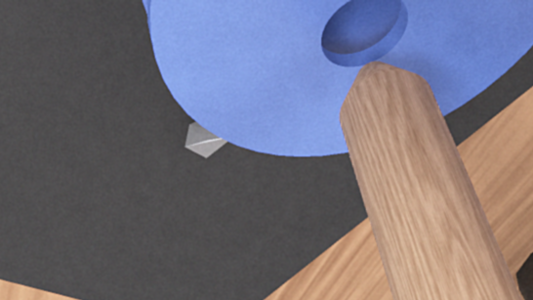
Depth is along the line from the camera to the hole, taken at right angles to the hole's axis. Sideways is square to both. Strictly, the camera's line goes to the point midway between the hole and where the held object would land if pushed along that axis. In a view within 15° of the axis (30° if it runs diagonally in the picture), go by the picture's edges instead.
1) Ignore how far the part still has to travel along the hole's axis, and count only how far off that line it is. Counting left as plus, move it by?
-2.9 mm

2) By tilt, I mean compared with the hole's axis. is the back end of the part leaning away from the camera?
no

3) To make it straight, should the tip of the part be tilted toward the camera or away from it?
The tip should be tilted 5° toward the camera.

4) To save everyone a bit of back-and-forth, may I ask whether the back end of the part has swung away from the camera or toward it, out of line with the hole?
Toward

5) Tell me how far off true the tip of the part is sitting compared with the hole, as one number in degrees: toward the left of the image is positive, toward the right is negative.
-4°

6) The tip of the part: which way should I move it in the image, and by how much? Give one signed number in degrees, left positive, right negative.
4°

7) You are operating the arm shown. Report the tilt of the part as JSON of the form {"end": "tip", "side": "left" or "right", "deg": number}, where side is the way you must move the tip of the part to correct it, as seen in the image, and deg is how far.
{"end": "tip", "side": "left", "deg": 4}

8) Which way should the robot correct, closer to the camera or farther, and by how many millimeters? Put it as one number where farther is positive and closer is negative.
-4.9 mm

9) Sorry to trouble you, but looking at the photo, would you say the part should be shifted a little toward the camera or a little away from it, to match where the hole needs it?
toward

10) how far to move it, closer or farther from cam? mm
closer, 4.9 mm
